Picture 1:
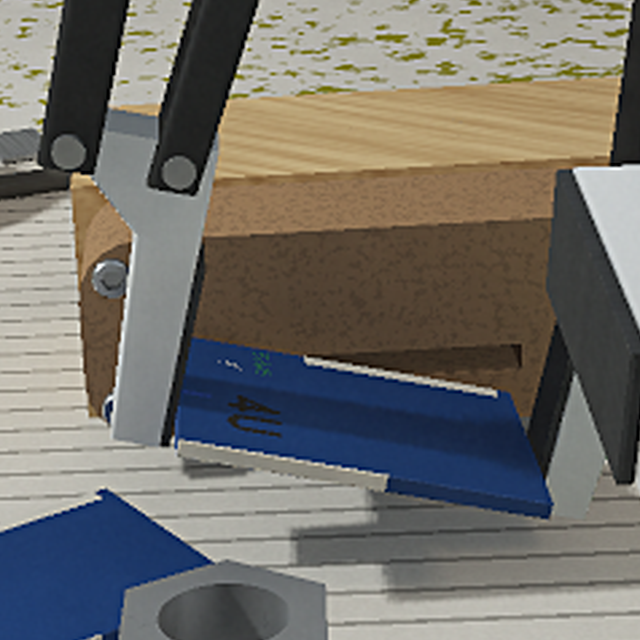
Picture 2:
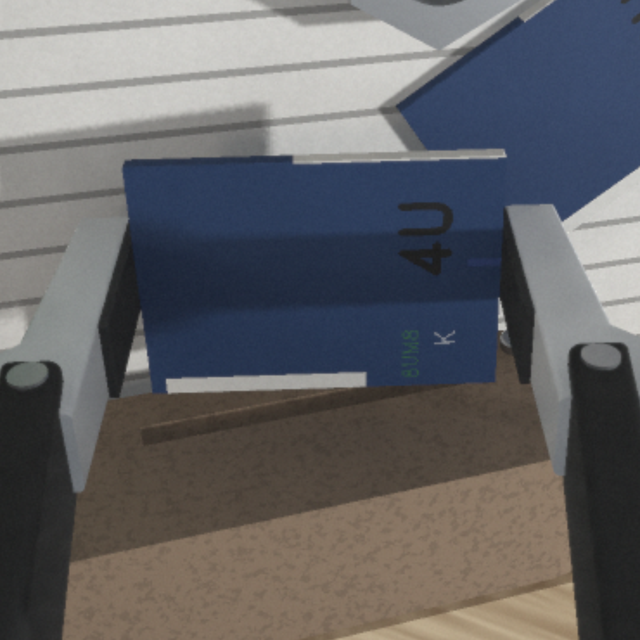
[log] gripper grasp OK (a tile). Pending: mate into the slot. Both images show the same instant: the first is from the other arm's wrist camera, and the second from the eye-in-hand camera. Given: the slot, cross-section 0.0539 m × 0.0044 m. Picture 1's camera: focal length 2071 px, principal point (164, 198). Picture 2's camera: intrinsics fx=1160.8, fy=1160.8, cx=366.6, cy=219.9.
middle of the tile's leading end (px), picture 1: (342, 370)
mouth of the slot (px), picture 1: (347, 366)
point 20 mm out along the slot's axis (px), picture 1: (359, 419)
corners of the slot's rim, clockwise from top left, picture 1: (174, 363), (521, 343), (521, 370), (175, 389)
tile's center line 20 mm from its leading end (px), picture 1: (353, 424)
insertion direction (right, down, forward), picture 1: [0.00, -0.31, 0.95]
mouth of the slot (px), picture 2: (316, 403)
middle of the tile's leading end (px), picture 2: (324, 383)
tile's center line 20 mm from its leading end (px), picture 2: (319, 273)
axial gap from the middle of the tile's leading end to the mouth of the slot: 4.4 mm
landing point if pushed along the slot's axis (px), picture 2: (325, 406)
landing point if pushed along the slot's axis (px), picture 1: (340, 359)
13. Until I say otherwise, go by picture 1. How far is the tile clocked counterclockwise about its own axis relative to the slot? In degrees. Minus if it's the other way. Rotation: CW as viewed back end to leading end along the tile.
-14
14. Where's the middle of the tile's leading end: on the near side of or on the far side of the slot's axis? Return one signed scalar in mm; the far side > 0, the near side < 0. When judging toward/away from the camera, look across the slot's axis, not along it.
-1.4
